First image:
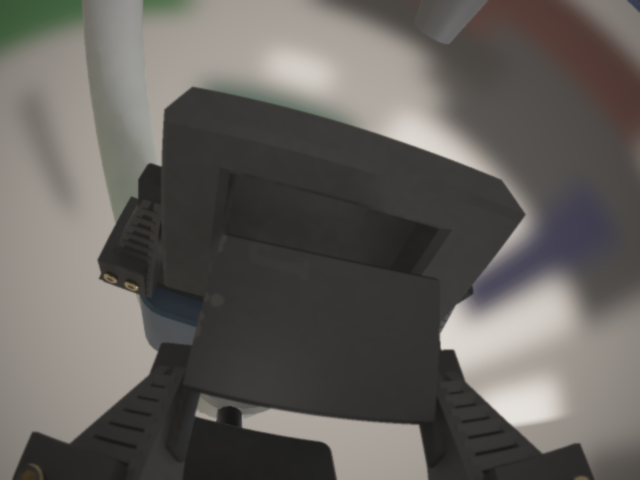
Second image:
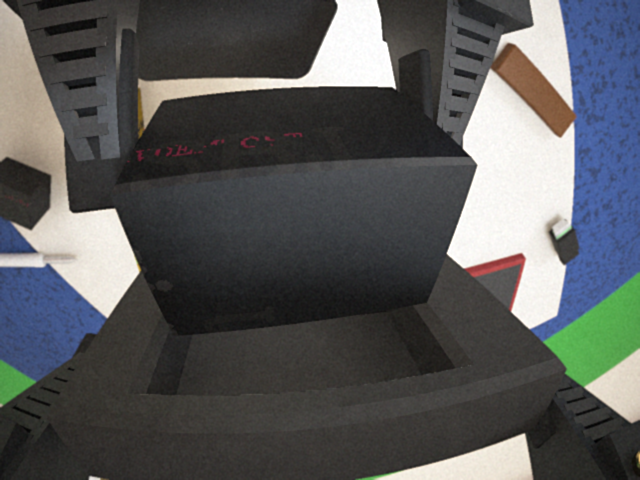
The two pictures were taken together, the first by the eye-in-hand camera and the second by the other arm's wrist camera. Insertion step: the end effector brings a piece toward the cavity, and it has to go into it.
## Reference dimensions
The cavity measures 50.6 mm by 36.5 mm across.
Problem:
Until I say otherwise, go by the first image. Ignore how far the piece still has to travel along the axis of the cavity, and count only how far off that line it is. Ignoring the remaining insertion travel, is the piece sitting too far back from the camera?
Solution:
No.
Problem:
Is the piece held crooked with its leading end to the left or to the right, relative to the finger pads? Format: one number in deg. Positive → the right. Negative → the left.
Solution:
8
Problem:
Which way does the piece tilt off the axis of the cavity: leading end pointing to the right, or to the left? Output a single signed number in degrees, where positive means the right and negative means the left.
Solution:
6
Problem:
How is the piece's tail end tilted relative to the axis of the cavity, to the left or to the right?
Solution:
Left
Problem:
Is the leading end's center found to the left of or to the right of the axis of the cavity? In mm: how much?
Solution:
1.1 mm right
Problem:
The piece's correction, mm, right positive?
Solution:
-1.1 mm
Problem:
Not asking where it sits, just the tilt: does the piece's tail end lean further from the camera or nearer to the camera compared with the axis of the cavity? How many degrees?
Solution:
21° further
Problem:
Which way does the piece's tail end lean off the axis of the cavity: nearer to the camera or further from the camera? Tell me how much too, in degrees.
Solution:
21° further
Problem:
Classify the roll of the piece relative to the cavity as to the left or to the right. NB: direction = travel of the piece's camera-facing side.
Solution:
Left
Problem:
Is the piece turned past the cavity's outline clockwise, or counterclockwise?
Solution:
counterclockwise
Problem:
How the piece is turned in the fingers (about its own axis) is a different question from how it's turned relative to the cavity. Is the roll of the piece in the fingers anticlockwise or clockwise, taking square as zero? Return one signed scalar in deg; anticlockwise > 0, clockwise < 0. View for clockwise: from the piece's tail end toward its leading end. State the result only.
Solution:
-9
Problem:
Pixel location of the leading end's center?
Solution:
[322, 282]
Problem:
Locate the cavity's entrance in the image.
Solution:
[318, 263]
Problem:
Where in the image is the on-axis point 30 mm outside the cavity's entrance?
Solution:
[312, 371]
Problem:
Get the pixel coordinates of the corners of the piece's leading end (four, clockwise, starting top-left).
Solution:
[227, 233], [435, 278], [386, 314], [233, 283]
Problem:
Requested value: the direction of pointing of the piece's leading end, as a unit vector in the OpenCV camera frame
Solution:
[0.15, -0.87, 0.48]
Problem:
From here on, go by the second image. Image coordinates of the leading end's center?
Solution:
[292, 261]
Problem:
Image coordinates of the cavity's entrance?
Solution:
[295, 315]
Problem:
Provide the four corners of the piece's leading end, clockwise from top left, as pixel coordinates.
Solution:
[190, 227], [374, 208], [420, 302], [179, 334]
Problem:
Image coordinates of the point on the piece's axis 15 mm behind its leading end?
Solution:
[290, 196]
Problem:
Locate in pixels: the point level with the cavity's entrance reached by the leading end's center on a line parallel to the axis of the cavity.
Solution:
[294, 305]
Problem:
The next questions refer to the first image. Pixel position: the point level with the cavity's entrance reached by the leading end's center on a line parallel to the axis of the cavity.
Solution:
[323, 253]
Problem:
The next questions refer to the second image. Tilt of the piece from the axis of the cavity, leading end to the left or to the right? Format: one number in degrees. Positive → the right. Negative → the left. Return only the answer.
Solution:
0
